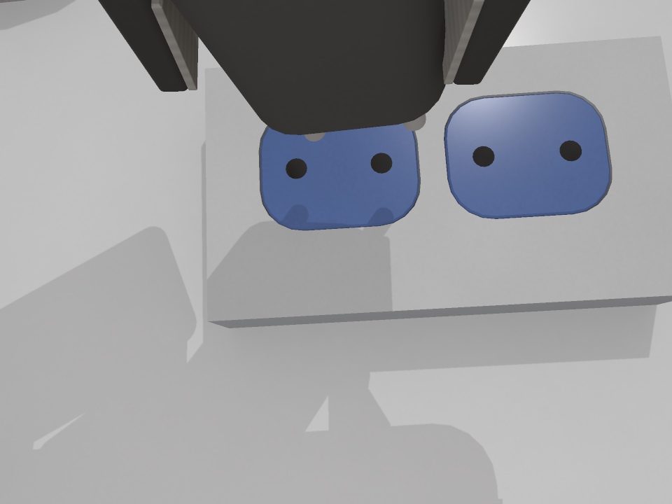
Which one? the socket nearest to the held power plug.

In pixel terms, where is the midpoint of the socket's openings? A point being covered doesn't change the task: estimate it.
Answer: [338, 165]
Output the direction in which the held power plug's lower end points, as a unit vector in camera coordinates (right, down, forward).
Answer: [0.19, 0.21, 0.96]
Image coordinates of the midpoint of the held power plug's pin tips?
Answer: [364, 126]
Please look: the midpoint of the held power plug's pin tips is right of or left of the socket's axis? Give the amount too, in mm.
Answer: right, 6 mm
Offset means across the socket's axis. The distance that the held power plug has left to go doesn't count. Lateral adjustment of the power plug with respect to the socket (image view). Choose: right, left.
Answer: Left
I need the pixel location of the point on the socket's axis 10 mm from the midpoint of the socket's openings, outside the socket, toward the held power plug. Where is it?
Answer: [336, 149]
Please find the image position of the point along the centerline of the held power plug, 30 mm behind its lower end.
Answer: [332, 42]
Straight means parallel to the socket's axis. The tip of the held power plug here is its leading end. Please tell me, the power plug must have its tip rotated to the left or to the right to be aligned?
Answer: To the left.
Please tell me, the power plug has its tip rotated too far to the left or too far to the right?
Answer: Too far to the right.
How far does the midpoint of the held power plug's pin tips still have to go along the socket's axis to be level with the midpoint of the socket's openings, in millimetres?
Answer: 21 mm
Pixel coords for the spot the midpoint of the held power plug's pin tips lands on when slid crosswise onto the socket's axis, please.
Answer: [333, 130]
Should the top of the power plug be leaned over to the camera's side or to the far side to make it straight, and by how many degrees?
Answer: To the camera's side, 1.6 degrees.
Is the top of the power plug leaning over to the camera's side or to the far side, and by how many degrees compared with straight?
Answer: To the far side, 1.6 degrees.
